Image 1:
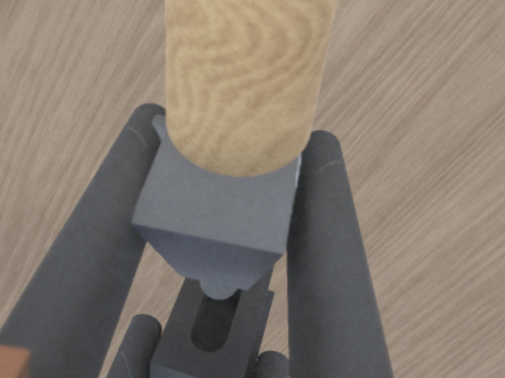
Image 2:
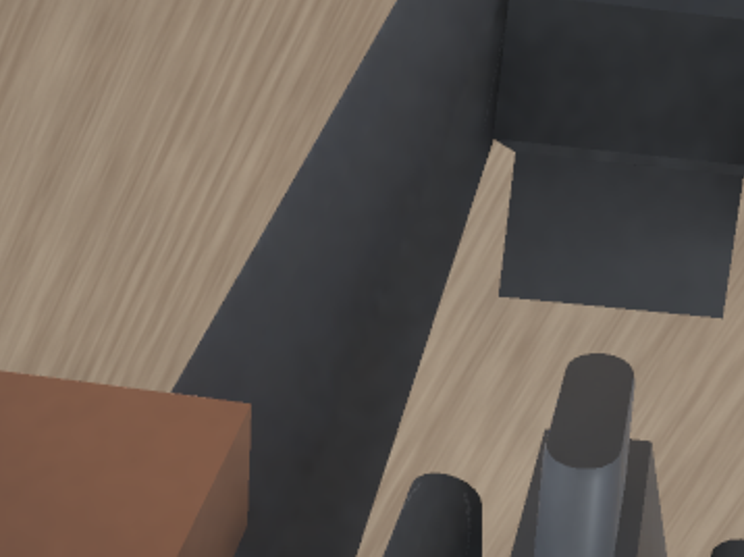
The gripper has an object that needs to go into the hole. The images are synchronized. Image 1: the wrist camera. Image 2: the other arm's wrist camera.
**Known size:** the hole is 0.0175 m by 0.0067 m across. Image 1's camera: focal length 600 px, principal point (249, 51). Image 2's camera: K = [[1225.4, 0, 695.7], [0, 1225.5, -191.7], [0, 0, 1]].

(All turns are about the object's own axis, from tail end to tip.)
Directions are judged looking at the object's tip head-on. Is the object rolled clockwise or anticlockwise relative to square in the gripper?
Anticlockwise

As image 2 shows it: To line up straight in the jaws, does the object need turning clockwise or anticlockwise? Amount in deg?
Clockwise, 5 degrees
